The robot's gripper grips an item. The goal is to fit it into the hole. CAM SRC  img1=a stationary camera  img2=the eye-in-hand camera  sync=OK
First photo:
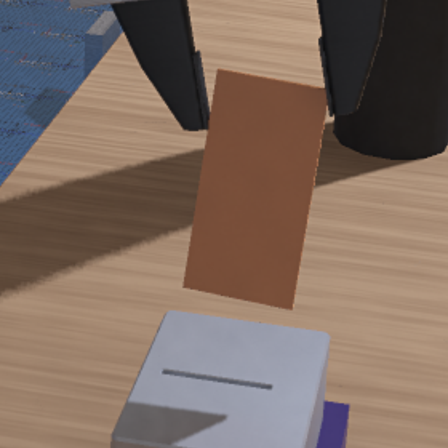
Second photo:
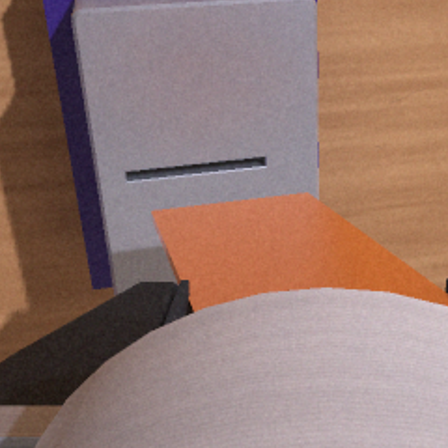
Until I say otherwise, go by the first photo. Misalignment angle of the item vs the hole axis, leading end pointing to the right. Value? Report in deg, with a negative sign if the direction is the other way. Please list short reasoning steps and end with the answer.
Leading end at (237, 298)
50 mm back along its center line: (260, 161)
If it were straight, that would be at (246, 168)
The difference has a component of 12.9 px to the right
At about 2.9 px/mm, that's 12.9 / 2.9 = 4.4 mm
Its rear end leans asin(4.4 / 50) = 5° that way, so its leading end points to the left
Final answer: -5
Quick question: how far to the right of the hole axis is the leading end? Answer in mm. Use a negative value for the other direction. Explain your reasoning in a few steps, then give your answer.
Leading end at (237, 298), hole at (216, 379)
Gap along the axis ≈ 32.1 mm
Pushed straight in, it lands at (231, 377)
Its miss has a component of 15.4 px to the right
Scale that way ≈ 2.79 px/mm
Offset = 15.4 / 2.79 = 5.5 mm
Final answer: 5.5
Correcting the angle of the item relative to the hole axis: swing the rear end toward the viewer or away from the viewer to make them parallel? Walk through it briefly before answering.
If it were straight, the item would be seen about 62° from end-on
It's seen about 72° from end-on
Its rear end leans 72 - 62 = 10° away from the viewer, so its leading end points toward the viewer
Final answer: toward
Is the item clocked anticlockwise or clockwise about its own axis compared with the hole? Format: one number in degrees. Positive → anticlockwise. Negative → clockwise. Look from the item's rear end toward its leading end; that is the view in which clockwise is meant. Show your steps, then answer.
Across its leading end, its midline runs from (183, 286) to (292, 309)
Matched to the hole, that would run from (183, 287) to (292, 309)
So it's rolled about 1° clockwise
Final answer: -1
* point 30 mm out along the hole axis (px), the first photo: (221, 304)
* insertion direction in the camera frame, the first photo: [-0.05, 0.94, 0.34]
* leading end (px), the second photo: (232, 206)
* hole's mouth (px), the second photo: (197, 169)
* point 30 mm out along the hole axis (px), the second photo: (210, 214)
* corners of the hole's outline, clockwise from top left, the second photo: (125, 172), (265, 157), (265, 166), (126, 181)
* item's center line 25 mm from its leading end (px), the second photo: (255, 233)
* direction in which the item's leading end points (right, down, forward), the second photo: [-0.30, -0.24, 0.92]
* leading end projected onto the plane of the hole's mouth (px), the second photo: (214, 159)
